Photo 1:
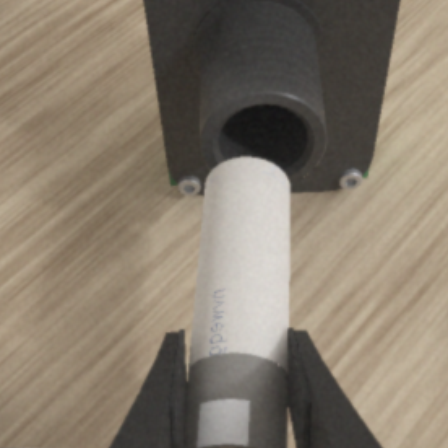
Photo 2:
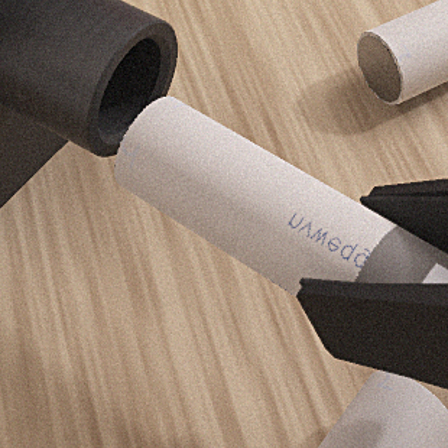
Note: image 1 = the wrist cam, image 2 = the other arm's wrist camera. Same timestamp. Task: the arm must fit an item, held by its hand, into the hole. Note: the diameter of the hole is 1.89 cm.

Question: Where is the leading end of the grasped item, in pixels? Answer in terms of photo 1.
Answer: (247, 188)
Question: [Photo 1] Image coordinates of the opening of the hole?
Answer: (263, 145)
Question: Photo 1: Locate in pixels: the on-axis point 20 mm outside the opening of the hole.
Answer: (267, 217)
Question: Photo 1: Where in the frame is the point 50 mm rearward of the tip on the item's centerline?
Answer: (237, 391)
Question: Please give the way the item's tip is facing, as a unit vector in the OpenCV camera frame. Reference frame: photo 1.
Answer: [0.05, -0.85, 0.52]
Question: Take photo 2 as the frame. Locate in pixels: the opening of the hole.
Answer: (135, 89)
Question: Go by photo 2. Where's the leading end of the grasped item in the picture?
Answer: (146, 141)
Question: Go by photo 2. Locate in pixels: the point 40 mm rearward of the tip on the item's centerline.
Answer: (333, 253)
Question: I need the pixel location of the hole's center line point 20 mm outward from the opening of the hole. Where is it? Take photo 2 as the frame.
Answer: (229, 137)
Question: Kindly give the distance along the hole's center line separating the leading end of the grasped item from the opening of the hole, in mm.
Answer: 5 mm
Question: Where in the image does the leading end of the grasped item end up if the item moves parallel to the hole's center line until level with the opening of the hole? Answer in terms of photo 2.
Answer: (125, 129)
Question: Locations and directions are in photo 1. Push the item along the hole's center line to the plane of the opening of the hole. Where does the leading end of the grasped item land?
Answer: (246, 172)
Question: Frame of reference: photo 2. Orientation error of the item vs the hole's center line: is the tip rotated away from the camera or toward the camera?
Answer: away
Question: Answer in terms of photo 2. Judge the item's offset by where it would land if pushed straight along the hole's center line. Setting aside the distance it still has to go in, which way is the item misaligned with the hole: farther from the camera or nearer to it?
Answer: Farther
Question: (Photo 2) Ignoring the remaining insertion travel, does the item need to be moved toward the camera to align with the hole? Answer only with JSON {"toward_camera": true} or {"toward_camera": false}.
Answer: {"toward_camera": true}
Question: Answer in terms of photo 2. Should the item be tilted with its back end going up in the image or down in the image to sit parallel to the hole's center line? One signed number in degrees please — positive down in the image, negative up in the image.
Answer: -3
